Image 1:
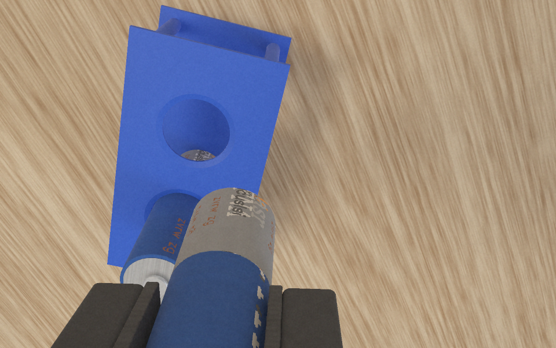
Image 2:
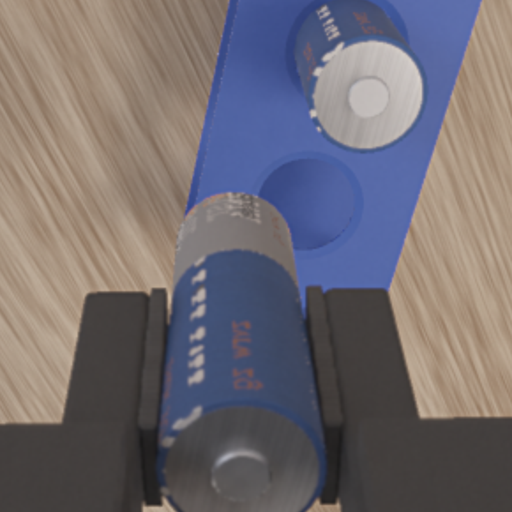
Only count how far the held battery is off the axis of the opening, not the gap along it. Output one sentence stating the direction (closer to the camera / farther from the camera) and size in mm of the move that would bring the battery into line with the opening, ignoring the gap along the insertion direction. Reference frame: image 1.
Move it 2 mm closer to the camera.
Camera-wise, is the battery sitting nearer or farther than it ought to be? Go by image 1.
farther
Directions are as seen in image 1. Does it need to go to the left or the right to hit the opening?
left
